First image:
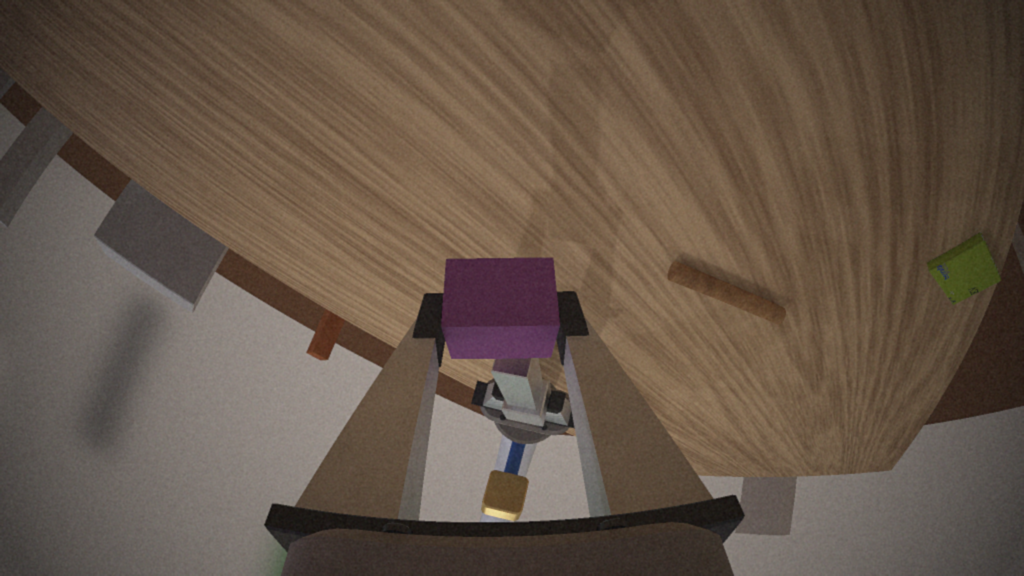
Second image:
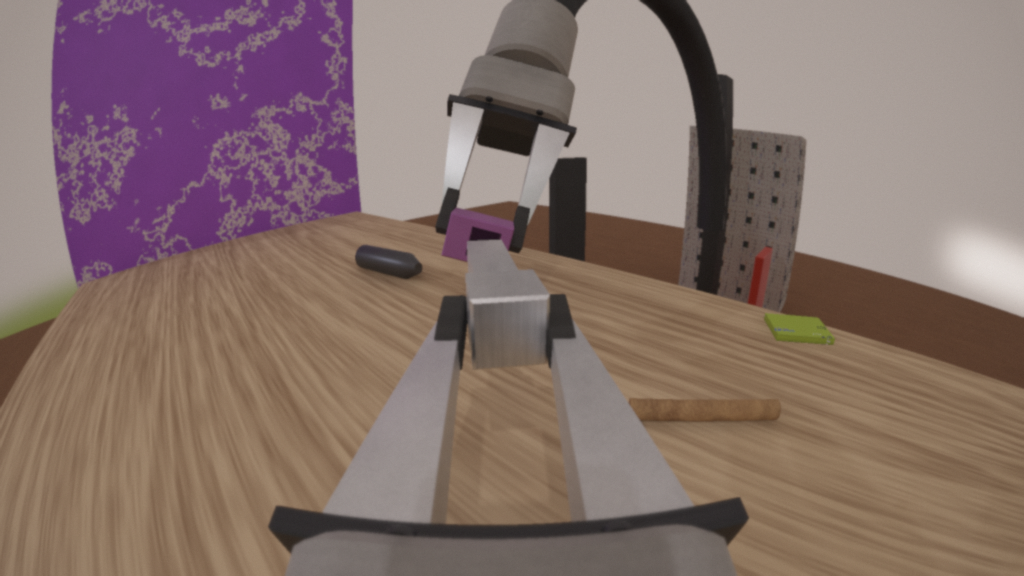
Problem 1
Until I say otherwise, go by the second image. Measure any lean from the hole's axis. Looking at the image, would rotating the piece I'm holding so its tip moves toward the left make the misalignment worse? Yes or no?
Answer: Yes

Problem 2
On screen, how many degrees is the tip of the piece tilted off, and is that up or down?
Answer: 2.4°, up

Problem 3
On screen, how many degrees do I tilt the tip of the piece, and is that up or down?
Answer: 2.4°, down

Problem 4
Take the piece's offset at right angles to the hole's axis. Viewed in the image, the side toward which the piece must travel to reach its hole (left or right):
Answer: Left

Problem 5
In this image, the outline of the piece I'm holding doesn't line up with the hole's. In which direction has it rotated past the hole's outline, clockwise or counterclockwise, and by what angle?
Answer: Counterclockwise, 15.6°.

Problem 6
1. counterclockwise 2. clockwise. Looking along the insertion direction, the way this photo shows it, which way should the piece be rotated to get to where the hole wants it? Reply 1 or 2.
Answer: 2

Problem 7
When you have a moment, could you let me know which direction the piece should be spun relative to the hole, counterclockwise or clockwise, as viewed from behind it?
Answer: Clockwise
